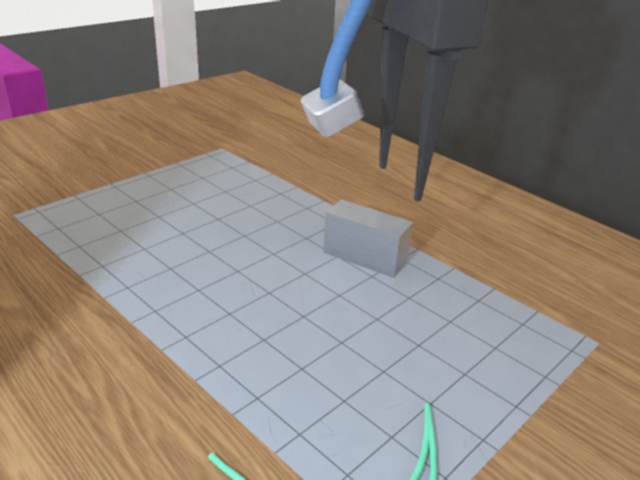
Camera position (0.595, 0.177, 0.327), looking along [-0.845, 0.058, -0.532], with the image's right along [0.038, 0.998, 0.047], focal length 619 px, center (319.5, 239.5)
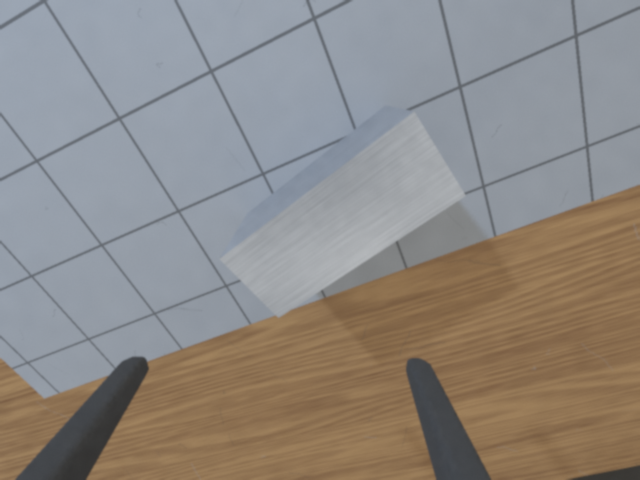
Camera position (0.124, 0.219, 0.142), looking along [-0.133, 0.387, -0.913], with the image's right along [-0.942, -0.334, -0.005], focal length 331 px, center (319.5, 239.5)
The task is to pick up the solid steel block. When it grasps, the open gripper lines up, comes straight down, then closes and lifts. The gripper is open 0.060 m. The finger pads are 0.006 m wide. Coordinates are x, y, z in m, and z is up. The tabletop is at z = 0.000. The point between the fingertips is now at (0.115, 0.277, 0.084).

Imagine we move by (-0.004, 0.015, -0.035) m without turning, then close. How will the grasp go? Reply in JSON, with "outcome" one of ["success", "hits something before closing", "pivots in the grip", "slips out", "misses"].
{"outcome": "misses"}

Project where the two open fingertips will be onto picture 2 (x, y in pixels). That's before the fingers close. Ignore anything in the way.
(200, 322) and (374, 323)
